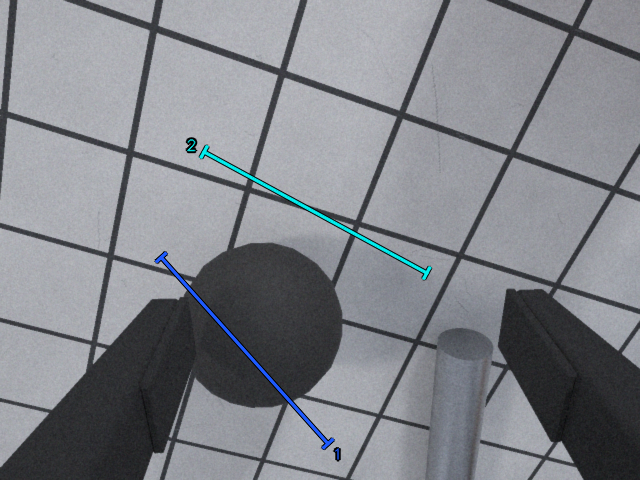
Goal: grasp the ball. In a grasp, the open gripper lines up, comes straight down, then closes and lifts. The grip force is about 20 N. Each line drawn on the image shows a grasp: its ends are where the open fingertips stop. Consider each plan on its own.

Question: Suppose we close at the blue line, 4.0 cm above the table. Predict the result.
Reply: It slips out of the fingers as they lift.

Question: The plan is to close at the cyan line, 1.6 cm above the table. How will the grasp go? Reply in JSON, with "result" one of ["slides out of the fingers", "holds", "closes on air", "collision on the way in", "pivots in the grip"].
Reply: {"result": "closes on air"}
